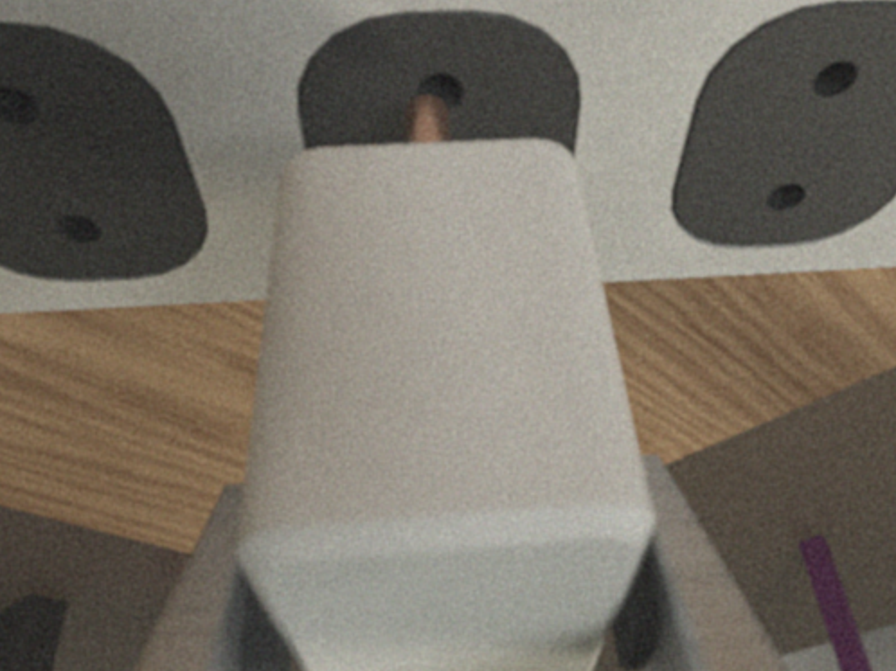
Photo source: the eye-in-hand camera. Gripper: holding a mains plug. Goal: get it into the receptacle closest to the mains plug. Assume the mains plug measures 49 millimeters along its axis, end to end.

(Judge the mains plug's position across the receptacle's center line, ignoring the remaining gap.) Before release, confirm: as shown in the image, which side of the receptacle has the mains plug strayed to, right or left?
Left
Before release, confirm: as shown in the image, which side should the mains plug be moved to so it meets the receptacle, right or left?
Right
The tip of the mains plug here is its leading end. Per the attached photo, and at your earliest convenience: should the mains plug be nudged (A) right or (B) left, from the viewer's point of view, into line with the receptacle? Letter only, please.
A
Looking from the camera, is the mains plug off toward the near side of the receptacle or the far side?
Near side
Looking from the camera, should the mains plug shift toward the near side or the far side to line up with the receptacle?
Far side
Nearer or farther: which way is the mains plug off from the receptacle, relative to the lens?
Nearer
